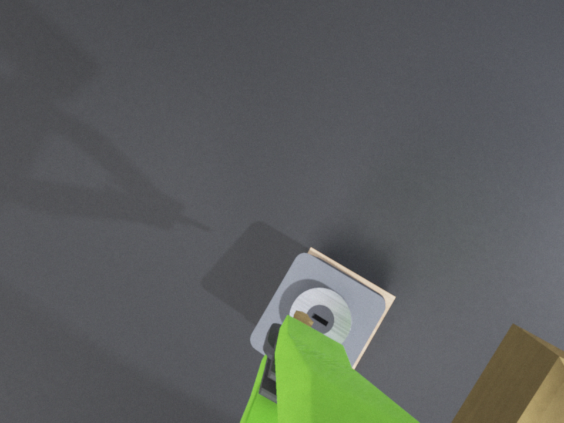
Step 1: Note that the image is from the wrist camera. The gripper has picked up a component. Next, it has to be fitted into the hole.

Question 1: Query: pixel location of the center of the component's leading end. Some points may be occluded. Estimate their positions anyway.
[303, 315]

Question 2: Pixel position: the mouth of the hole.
[319, 319]

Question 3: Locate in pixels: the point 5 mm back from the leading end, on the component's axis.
[303, 318]

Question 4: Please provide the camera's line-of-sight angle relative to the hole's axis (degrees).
9

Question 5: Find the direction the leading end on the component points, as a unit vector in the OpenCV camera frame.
[0.06, -0.07, 1.00]

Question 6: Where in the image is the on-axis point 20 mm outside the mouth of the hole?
[313, 323]

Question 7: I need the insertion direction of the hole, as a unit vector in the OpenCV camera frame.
[0.22, 0.15, 0.96]

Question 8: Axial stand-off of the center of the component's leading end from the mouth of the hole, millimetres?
Hard to tell from nearly end-on: probably 27 to 51 mm. A look from the side would help.

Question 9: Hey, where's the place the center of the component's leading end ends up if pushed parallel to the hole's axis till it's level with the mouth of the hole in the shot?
[314, 310]

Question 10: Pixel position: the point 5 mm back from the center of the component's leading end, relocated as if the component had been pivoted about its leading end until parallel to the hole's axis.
[301, 316]

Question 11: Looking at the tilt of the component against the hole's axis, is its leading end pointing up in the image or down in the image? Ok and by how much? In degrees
13 deg up

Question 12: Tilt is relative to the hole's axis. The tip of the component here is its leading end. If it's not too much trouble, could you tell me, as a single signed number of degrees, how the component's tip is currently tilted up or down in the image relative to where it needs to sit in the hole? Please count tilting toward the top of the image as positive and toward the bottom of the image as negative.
+13°

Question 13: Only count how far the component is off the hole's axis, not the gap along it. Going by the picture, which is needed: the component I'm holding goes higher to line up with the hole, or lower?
lower

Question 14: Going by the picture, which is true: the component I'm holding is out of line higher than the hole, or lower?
higher

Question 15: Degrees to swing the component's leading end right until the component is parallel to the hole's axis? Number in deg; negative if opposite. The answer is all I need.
8

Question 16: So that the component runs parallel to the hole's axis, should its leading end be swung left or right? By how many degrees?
8 deg right
